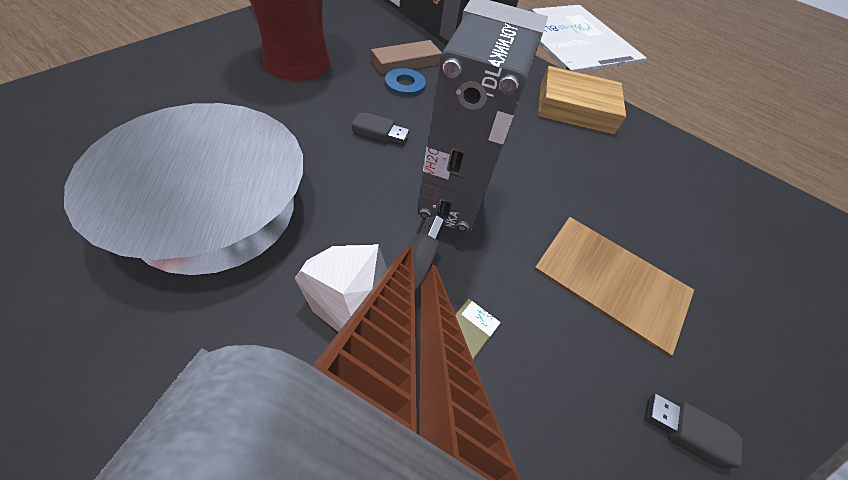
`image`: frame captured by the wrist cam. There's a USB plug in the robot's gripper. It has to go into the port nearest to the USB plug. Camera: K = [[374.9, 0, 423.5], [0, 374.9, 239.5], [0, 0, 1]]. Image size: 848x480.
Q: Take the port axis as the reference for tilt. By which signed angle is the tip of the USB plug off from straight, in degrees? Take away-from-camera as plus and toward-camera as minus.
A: -20°

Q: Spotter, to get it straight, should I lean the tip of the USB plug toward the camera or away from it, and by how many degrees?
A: Away from the camera, 20°

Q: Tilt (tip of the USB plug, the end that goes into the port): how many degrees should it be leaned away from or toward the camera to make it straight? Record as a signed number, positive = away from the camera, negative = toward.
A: 20°

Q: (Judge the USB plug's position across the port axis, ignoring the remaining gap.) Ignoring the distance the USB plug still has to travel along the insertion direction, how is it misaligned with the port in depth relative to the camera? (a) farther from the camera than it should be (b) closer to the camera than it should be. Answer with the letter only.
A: b

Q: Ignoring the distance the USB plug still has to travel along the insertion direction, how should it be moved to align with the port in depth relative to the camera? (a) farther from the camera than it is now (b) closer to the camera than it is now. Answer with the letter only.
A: a

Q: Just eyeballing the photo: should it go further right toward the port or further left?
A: It should go further right.

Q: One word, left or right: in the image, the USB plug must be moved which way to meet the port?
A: right

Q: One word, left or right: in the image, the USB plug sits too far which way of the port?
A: left

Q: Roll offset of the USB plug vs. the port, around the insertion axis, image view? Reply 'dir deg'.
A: cw 29
